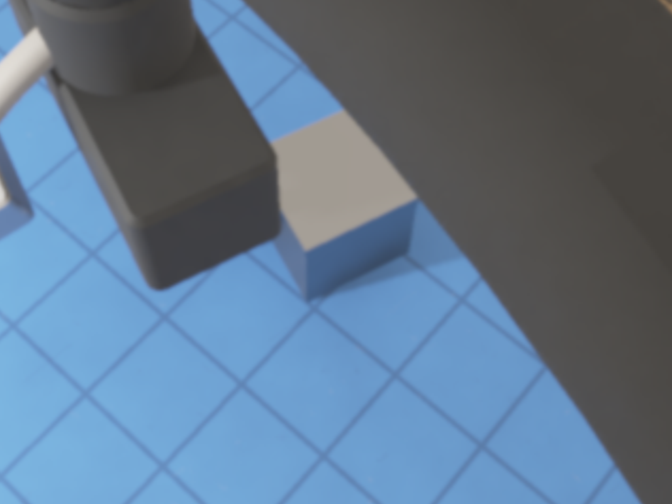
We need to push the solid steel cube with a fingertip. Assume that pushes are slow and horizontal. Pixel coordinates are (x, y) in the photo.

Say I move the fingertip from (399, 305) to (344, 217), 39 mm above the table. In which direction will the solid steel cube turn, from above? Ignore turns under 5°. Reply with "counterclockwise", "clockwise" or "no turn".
no turn
